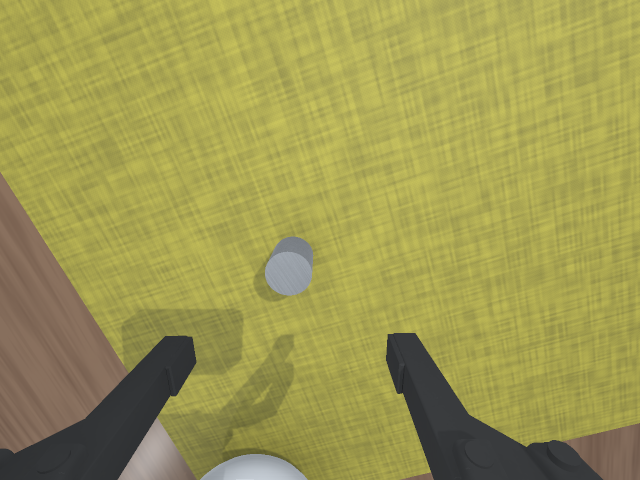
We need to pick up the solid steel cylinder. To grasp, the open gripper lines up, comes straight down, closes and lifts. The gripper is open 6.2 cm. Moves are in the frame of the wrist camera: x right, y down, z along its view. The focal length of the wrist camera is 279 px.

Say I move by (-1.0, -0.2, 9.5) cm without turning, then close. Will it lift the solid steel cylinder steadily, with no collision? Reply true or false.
false
